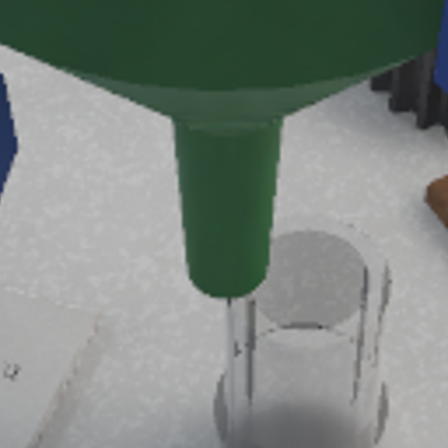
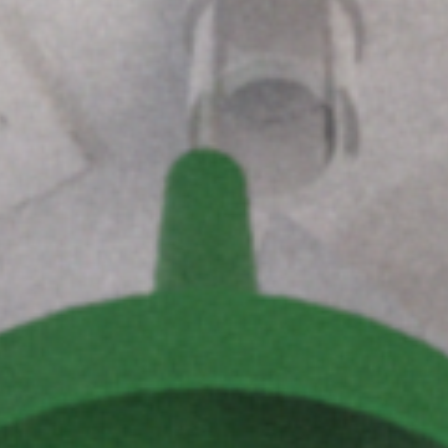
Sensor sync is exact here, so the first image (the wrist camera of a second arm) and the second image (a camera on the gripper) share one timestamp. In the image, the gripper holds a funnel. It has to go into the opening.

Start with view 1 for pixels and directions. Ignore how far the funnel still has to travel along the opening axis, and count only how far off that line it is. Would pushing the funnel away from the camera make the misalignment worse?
Yes
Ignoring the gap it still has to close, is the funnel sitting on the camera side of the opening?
No
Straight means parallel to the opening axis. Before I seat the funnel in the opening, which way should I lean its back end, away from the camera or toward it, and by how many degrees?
Away from the camera, by 2 degrees.
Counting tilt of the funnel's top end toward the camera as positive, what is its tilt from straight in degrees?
2°
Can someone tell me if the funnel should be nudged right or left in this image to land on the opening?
It should be nudged right.
